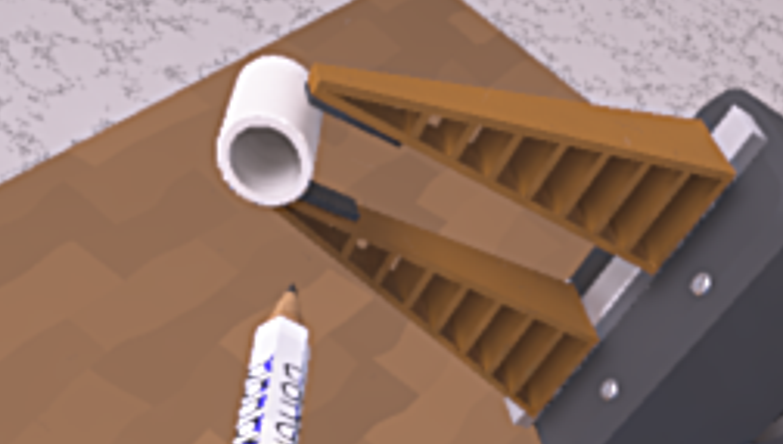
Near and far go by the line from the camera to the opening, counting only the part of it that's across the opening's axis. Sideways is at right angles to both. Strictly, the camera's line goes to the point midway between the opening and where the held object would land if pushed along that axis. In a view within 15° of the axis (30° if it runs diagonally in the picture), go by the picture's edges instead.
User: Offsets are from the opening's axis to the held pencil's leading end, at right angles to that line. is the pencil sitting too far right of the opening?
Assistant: yes

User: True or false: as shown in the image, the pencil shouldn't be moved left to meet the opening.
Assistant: False

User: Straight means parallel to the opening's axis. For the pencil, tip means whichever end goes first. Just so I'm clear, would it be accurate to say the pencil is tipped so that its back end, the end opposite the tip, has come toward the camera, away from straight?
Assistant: Yes

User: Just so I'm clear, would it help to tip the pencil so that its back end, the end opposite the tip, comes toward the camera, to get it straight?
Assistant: No

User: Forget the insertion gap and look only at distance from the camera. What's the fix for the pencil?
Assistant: Move it toward the camera.
